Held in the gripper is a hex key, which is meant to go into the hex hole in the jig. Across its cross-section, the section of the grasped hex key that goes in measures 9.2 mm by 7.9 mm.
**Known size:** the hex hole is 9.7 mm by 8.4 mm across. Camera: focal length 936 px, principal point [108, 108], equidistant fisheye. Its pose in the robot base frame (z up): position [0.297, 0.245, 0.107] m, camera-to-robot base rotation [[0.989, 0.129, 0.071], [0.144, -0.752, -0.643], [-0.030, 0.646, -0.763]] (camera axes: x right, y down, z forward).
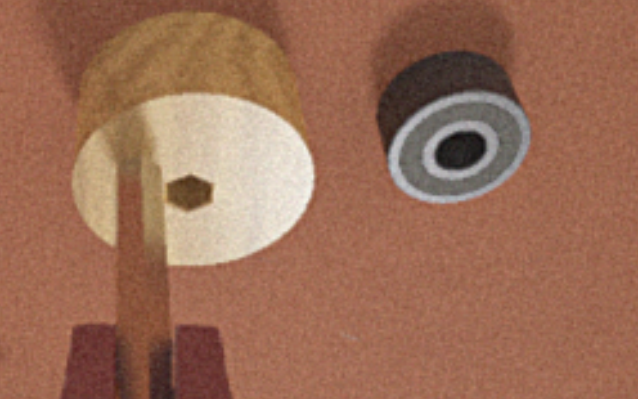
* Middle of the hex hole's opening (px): [188, 193]
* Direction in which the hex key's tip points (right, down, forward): [0.00, -0.67, 0.75]
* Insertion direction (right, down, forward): [0.03, -0.65, 0.76]
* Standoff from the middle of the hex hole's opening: 1.9 mm
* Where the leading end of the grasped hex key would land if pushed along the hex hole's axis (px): [137, 164]
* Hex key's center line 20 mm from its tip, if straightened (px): [136, 257]

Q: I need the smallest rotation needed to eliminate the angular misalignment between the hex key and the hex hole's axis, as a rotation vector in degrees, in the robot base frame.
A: [-1, -2, 0]

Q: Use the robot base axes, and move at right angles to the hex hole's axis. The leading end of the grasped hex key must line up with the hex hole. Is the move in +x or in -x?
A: +x

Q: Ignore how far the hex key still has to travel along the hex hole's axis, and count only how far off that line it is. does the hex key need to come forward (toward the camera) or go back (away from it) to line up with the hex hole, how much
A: back, 7.8 mm

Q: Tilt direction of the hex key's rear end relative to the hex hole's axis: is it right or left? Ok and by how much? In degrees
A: 2 degrees right

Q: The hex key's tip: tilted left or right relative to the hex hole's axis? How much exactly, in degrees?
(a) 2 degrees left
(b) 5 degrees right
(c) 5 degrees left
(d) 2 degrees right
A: a

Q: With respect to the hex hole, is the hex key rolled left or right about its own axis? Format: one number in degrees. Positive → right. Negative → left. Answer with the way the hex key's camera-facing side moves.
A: 6

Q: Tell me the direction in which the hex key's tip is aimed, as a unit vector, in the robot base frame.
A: [-0.03, 0.02, -1.00]

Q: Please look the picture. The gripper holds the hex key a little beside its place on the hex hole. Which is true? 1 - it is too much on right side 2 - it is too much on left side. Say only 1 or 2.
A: 2

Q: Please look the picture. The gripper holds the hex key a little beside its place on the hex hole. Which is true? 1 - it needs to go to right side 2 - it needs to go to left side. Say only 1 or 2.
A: 1
